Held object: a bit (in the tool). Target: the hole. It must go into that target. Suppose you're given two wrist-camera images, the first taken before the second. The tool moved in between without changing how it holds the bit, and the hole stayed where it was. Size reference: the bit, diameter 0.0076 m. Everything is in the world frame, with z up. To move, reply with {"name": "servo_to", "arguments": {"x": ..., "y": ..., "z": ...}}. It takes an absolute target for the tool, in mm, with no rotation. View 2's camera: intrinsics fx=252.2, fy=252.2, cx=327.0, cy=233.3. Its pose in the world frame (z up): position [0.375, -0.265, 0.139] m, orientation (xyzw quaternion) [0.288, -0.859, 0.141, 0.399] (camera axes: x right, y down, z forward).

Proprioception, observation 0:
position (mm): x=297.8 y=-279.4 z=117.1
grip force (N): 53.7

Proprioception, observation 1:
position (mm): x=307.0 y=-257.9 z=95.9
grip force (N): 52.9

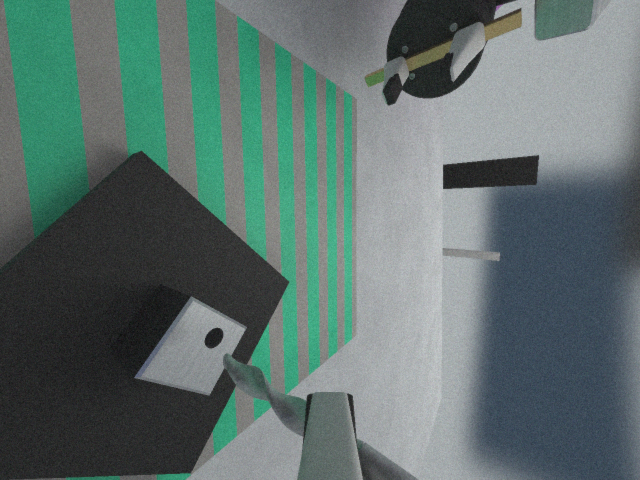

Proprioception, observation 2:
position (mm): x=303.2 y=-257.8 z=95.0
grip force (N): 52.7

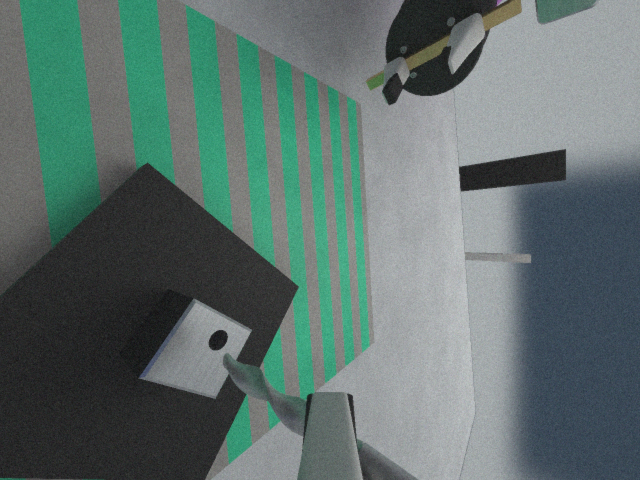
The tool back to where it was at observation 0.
{"name": "servo_to", "arguments": {"x": 297.8, "y": -279.4, "z": 117.1}}
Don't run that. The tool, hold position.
{"name": "servo_to", "arguments": {"x": 303.2, "y": -257.8, "z": 95.0}}
